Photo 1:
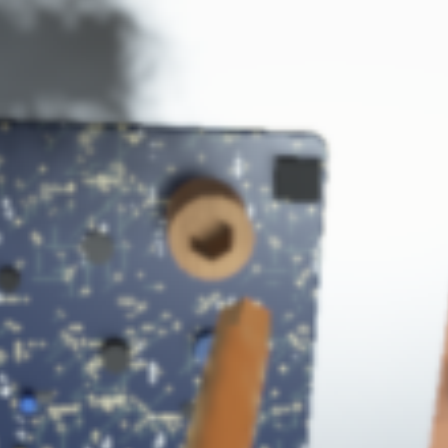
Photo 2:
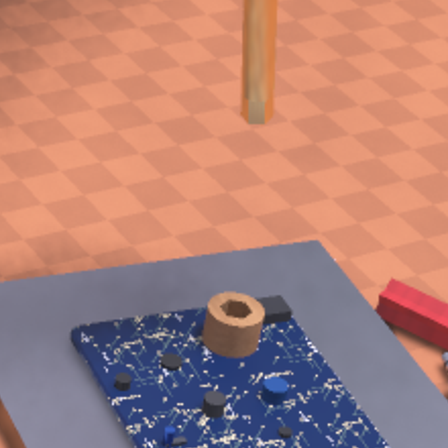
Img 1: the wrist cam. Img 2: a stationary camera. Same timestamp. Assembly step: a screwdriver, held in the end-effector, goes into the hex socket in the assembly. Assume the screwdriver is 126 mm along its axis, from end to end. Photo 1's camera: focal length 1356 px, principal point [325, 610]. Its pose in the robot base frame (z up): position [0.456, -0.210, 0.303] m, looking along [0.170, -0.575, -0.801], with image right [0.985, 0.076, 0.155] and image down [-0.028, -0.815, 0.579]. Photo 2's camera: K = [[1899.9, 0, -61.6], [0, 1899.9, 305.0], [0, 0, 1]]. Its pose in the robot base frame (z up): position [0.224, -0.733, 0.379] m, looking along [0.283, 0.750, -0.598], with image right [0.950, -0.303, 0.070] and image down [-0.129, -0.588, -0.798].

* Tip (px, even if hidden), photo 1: [245, 320]
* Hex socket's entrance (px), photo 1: [211, 238]
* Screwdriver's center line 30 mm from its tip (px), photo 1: [223, 420]
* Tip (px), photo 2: [256, 116]
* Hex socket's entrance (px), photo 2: [236, 309]
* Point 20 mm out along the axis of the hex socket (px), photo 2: [246, 257]
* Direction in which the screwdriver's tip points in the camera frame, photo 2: [0.10, 0.68, 0.73]
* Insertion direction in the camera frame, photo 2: [-0.07, 0.80, 0.60]
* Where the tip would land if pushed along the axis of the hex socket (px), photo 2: [222, 291]
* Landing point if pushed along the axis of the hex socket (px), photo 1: [211, 192]
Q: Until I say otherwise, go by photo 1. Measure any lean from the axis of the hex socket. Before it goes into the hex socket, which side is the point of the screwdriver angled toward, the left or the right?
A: It's angled toward the right.
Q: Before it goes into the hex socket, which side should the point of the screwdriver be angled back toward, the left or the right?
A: It should be angled back toward the left.
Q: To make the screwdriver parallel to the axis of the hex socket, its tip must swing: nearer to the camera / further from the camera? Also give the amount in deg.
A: Further, 3°
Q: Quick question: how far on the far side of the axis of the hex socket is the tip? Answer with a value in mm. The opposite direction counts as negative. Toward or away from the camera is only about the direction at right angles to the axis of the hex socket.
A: -9.6
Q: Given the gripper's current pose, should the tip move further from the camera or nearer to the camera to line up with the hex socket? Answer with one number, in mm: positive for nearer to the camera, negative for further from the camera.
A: -9.6
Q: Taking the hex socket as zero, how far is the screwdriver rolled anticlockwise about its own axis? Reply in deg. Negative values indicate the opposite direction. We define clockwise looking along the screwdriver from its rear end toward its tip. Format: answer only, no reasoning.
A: 3
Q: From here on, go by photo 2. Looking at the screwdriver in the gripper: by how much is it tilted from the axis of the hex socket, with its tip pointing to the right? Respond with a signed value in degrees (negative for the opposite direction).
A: 7
